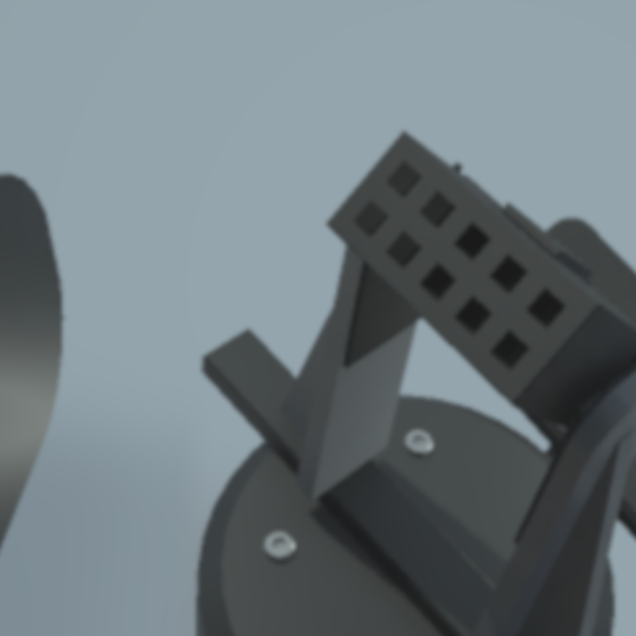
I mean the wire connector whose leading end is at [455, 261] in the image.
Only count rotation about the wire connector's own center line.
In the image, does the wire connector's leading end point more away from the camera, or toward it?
toward

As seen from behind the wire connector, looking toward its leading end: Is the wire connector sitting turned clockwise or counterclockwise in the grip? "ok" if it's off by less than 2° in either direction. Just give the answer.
ok
